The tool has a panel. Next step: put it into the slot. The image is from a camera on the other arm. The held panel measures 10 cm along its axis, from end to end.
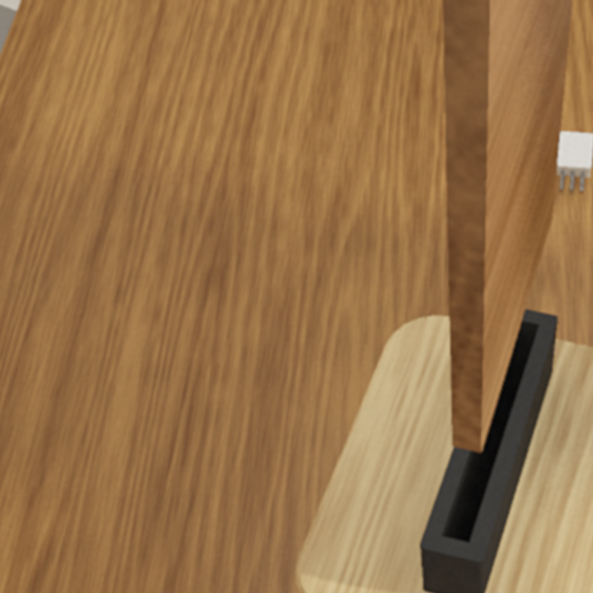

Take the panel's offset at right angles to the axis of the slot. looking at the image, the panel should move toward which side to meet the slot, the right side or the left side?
the left side

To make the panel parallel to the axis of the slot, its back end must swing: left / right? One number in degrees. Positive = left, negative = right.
0

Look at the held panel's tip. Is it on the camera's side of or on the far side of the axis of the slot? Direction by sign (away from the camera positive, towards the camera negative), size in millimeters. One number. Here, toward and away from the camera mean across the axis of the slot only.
-0.8

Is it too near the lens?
Yes

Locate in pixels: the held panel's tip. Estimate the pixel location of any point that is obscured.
[505, 325]

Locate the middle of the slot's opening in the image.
[493, 423]

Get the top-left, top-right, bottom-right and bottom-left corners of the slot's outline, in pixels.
[514, 319], [539, 324], [469, 542], [441, 536]

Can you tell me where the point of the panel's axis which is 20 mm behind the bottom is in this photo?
[511, 210]

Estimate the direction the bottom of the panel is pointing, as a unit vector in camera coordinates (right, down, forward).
[0.00, 0.52, 0.86]

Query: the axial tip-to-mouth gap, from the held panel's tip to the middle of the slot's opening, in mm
23.4

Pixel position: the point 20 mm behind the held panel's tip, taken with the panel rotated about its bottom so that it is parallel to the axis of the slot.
[511, 210]

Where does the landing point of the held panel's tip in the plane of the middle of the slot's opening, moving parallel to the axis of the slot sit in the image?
[501, 428]

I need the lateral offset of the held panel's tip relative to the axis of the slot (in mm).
1.4

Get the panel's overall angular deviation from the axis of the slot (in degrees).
0
